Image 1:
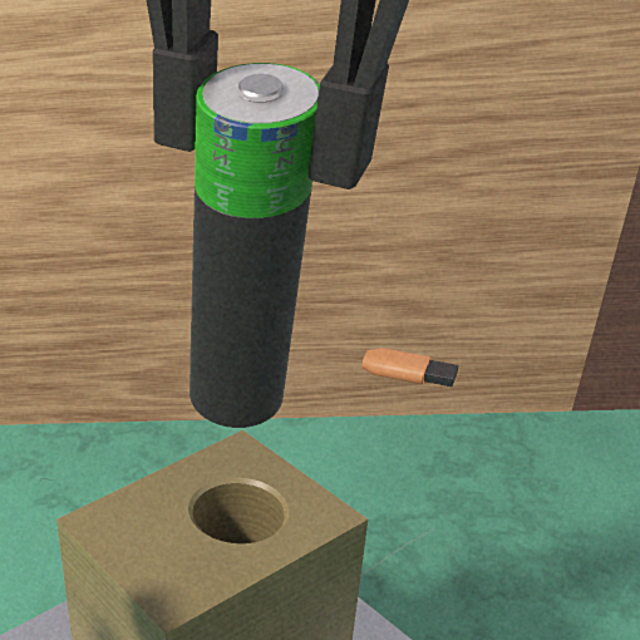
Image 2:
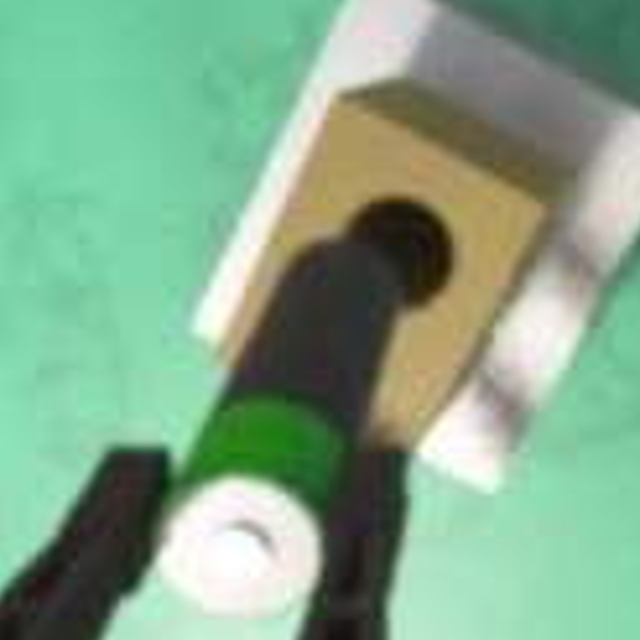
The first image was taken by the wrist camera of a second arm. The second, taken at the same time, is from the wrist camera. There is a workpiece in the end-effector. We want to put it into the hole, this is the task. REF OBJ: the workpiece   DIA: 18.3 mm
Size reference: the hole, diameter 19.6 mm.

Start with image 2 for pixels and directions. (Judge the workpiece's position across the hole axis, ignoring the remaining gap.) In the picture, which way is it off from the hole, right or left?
left
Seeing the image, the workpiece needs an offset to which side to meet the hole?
The right
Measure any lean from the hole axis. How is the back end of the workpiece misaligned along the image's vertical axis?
Tilted down
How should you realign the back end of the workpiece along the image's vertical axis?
Tilt it up
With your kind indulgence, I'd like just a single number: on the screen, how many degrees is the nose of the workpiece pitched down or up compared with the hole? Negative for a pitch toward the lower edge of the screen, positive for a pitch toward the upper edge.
+11°
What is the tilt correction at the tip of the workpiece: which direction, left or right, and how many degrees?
Right, 7°
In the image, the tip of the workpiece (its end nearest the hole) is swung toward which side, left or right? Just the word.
left
